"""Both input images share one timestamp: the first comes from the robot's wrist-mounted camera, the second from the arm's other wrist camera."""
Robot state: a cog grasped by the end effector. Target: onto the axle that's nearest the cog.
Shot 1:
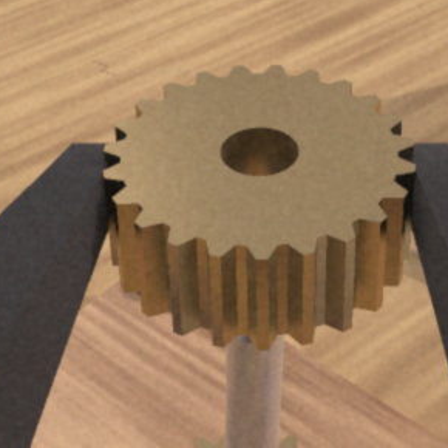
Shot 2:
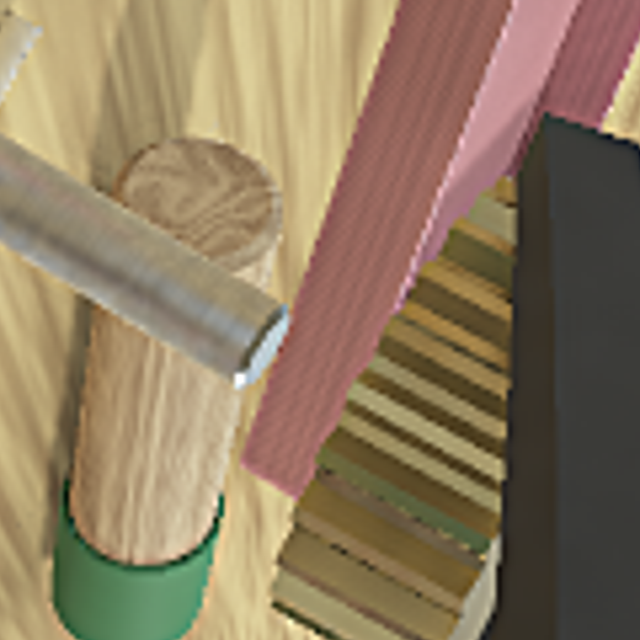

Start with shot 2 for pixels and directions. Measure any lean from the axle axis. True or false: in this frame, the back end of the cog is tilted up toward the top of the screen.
True

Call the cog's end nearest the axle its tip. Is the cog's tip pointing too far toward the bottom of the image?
Yes

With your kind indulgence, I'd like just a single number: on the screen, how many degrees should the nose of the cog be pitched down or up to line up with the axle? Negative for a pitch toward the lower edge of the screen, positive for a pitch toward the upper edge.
+2°

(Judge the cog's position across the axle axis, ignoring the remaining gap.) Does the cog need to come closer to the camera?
Yes.

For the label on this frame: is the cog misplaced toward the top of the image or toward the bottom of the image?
Top

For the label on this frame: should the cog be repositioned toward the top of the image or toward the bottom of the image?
Bottom

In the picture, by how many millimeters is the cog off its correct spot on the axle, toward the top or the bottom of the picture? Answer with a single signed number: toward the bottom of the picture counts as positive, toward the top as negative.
-2 mm
